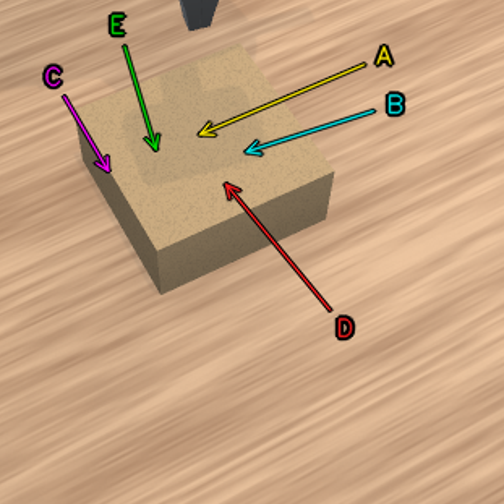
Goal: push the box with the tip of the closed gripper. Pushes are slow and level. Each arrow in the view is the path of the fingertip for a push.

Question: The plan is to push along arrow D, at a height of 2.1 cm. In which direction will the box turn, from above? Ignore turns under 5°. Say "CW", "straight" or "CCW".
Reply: straight
